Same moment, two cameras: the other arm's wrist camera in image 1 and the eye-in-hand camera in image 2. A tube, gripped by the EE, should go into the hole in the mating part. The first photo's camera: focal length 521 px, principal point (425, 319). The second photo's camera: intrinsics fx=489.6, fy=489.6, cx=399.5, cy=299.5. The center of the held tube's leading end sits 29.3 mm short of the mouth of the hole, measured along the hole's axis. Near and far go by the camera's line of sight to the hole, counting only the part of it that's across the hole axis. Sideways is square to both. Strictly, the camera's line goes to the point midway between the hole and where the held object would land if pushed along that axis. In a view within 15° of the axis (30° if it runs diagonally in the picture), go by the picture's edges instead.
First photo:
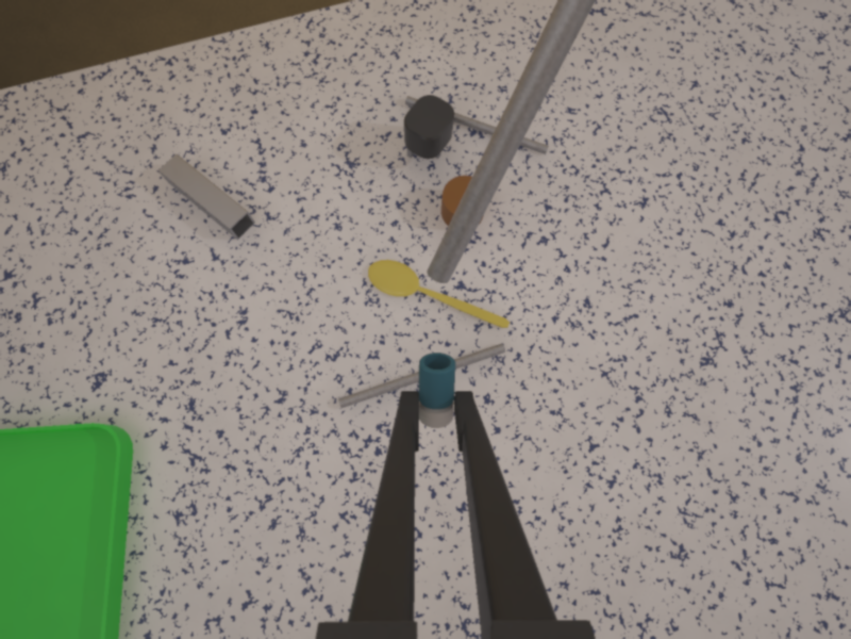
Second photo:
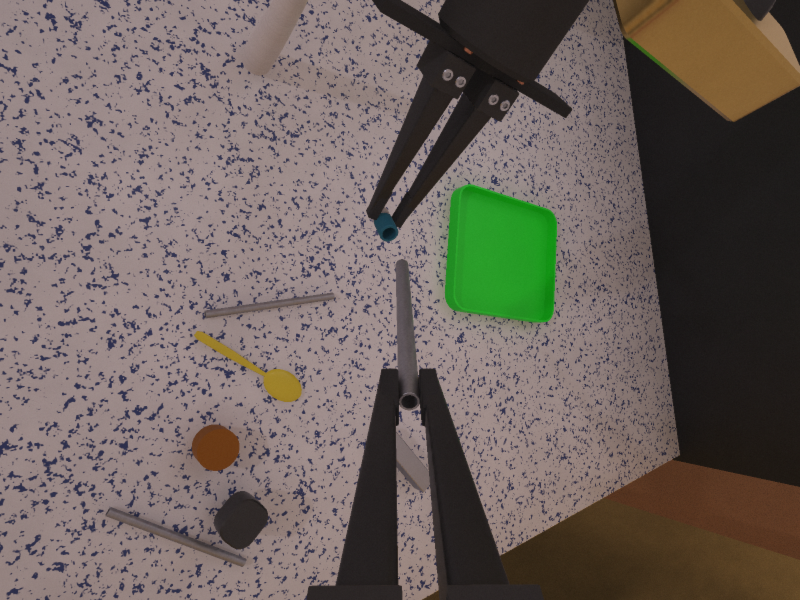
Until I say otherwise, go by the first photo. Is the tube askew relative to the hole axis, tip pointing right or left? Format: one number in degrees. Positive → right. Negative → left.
-22

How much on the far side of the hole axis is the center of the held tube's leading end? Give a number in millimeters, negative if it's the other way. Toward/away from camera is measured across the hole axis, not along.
2.0

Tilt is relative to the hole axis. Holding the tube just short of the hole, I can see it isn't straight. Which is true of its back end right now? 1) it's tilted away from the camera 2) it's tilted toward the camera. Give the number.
2

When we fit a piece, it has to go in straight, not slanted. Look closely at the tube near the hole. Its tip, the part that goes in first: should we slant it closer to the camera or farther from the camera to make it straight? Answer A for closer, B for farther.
A
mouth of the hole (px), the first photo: (437, 361)
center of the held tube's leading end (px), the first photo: (438, 275)
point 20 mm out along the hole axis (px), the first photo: (438, 306)
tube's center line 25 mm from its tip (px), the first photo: (474, 202)
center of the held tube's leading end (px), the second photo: (401, 265)
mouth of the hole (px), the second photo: (389, 233)
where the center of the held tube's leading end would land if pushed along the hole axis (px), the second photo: (388, 236)
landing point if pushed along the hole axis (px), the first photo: (436, 358)
